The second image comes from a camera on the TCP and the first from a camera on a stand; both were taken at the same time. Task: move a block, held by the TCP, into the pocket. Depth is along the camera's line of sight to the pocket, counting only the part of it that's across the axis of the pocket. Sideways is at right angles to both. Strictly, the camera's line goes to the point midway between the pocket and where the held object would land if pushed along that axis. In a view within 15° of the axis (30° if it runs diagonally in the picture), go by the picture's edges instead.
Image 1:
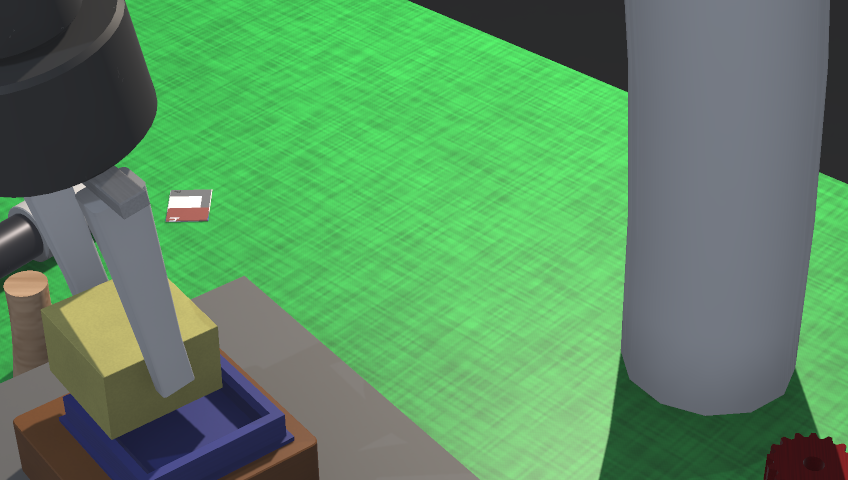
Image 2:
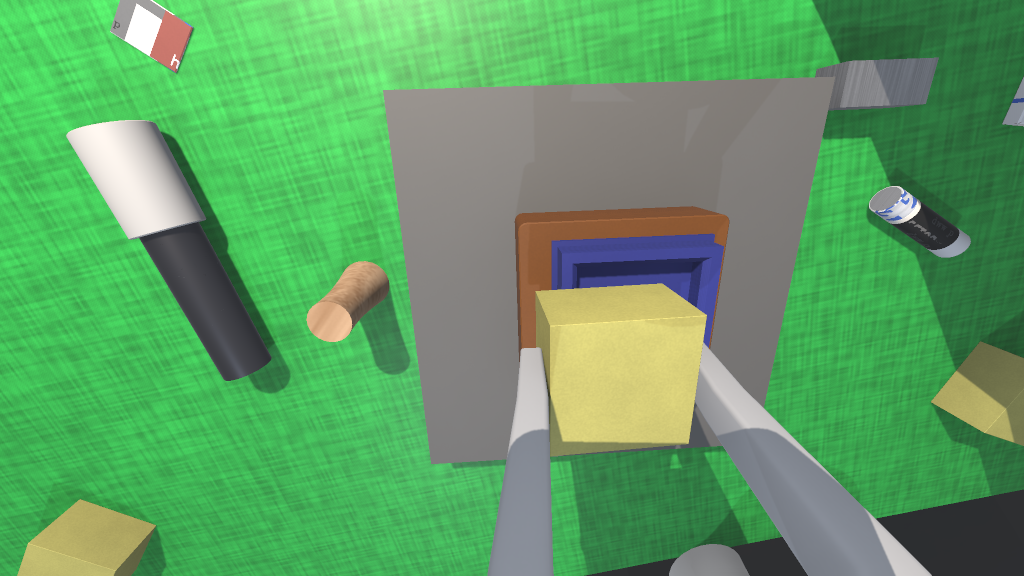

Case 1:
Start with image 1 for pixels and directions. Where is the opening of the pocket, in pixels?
[172, 405]

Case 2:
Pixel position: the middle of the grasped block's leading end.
[135, 379]

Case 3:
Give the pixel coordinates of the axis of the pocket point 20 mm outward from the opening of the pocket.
[167, 361]

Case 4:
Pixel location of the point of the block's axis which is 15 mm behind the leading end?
[132, 347]

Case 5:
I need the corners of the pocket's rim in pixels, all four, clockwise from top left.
[84, 398], [194, 348], [262, 412], [149, 468]

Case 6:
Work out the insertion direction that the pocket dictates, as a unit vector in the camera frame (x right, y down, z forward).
[0.01, 0.81, 0.58]

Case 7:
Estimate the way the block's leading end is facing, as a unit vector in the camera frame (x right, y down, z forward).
[-0.01, 0.80, 0.60]

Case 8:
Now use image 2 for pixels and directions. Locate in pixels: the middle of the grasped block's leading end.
[596, 344]

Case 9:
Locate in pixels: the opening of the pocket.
[637, 324]

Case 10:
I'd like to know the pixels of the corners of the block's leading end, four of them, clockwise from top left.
[535, 290], [662, 283], [651, 392], [536, 401]

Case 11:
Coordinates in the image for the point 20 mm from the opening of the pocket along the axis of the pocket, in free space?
[659, 350]

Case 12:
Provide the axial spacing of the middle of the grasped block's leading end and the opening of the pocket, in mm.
4

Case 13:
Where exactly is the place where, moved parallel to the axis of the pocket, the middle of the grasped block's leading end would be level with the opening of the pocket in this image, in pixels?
[594, 339]

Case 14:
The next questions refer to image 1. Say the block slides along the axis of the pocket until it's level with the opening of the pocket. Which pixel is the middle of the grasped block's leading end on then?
[137, 388]

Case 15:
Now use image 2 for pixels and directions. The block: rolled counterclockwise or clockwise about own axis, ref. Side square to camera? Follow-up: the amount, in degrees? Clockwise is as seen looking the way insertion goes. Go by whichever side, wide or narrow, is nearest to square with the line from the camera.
30° clockwise

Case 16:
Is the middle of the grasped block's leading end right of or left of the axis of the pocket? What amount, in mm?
16 mm left

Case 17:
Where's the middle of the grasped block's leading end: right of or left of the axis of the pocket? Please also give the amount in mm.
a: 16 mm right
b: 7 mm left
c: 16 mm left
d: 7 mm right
c

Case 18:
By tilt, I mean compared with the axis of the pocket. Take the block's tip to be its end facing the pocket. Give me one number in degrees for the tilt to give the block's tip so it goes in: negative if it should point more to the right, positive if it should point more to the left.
-2°

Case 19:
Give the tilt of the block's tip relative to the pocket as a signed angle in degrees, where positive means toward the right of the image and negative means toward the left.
-2°
